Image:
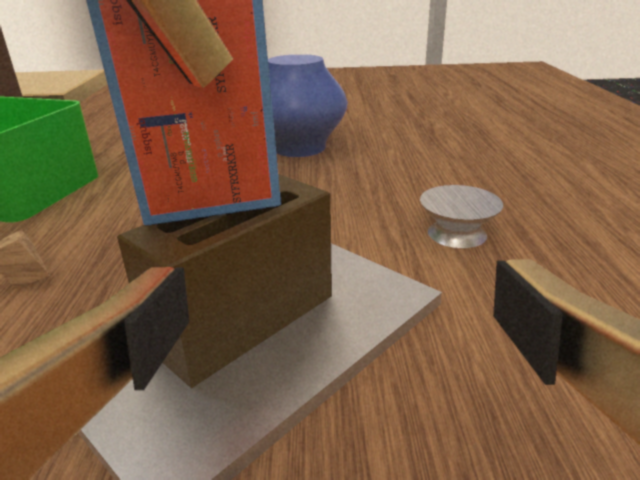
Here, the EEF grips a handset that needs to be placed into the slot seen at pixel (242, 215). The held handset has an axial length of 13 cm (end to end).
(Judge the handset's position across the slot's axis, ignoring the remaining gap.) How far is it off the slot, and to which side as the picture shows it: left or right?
13.1 mm to the left

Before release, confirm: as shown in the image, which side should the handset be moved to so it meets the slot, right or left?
Right

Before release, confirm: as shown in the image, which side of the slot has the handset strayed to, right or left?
Left

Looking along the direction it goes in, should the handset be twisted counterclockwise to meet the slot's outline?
Yes.

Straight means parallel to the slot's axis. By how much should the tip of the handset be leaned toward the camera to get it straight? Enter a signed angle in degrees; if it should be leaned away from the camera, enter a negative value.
2.3°

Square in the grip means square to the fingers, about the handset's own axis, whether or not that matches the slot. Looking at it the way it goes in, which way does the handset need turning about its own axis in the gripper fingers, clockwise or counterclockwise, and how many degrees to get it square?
27.4° counterclockwise

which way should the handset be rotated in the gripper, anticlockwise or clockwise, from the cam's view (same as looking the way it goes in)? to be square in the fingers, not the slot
anticlockwise

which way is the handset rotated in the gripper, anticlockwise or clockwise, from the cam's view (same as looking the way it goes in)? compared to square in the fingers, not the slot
clockwise
